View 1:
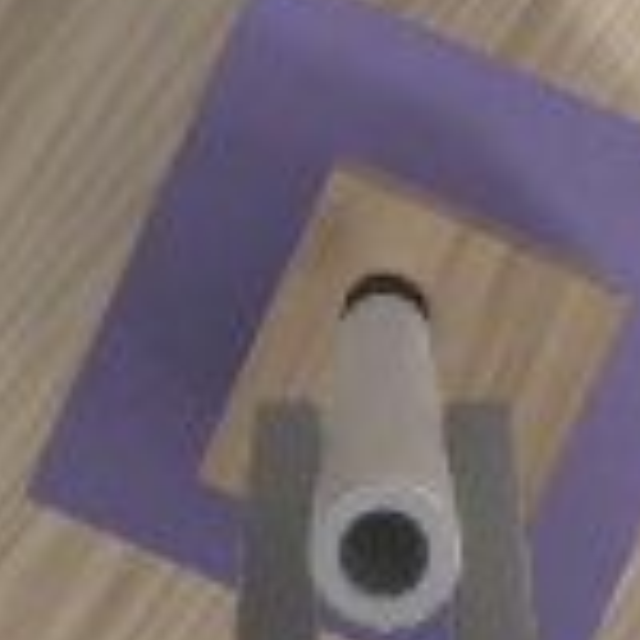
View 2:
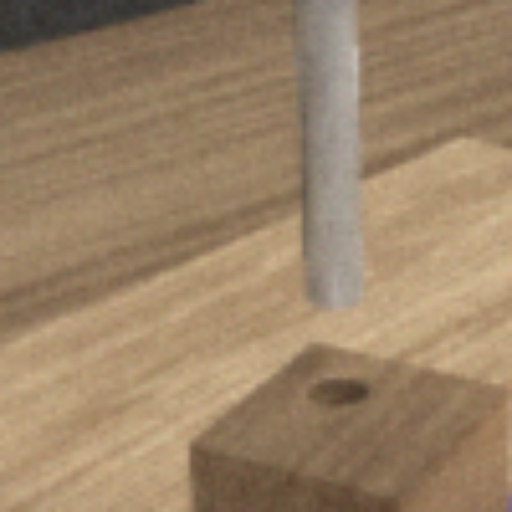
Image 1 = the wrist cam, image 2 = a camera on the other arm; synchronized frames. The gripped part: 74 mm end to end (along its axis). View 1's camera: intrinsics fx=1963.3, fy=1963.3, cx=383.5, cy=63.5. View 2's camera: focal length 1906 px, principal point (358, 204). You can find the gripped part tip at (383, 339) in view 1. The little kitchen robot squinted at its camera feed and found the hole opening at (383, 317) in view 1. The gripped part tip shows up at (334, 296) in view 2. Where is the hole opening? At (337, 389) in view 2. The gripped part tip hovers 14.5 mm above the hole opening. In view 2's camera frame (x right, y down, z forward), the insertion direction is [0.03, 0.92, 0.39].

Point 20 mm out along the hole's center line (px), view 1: (383, 349)
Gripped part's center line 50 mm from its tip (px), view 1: (383, 456)
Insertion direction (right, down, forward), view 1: [0.00, -0.01, 1.00]
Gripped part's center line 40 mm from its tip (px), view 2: (324, 16)
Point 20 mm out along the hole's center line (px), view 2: (333, 259)
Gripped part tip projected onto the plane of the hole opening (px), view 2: (337, 389)
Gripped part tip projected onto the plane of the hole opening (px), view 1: (383, 317)
